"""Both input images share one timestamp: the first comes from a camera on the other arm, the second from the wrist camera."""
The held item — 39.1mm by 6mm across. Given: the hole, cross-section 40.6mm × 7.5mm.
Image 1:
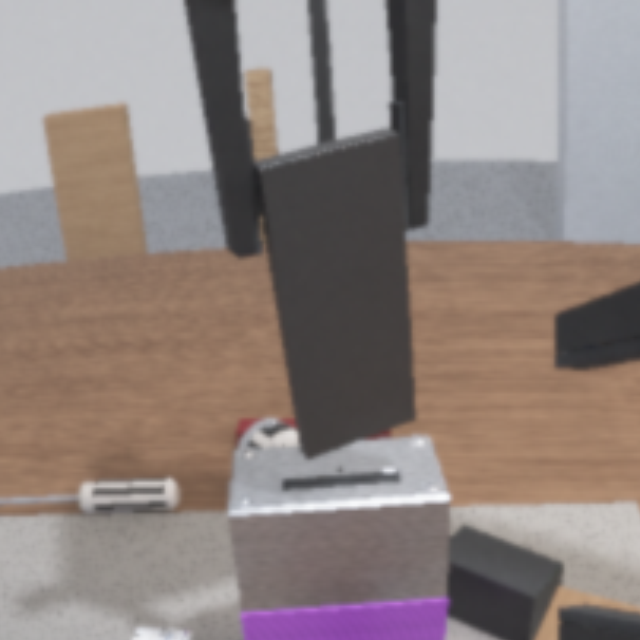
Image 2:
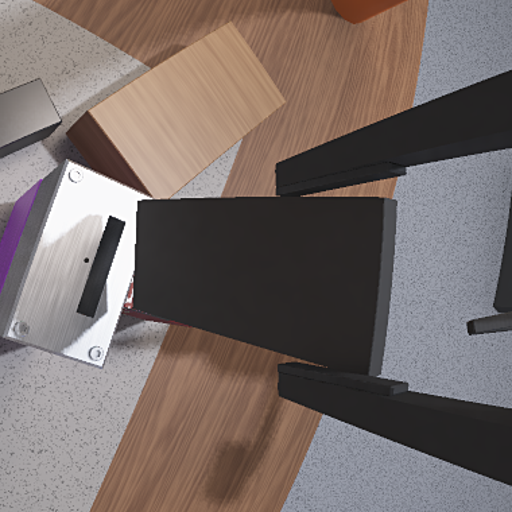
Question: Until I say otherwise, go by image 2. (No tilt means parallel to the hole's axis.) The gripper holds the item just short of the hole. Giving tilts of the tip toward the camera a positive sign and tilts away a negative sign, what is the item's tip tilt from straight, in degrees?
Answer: +8°

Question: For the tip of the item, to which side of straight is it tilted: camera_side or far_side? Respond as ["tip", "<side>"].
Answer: ["tip", "camera_side"]

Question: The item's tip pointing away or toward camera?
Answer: toward

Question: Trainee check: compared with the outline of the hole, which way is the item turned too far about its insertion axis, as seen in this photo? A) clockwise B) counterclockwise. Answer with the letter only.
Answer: B

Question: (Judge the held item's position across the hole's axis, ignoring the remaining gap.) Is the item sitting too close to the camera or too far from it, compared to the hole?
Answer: Too far

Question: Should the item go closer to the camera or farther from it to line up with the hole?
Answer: Closer

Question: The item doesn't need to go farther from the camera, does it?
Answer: No, it doesn't.

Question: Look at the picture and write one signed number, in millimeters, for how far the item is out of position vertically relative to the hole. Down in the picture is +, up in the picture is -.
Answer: -2.6 mm

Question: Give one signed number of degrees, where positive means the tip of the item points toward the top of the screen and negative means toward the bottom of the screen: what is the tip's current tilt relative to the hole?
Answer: 8
